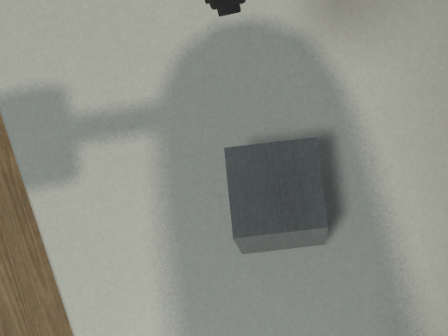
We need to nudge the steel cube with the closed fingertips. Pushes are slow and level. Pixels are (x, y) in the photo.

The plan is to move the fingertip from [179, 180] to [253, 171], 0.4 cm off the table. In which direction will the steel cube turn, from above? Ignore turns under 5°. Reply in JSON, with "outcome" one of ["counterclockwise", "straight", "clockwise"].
{"outcome": "clockwise"}

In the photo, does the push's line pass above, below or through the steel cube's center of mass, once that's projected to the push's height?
Above it

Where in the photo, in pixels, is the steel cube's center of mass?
[277, 198]

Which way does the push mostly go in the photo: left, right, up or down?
right
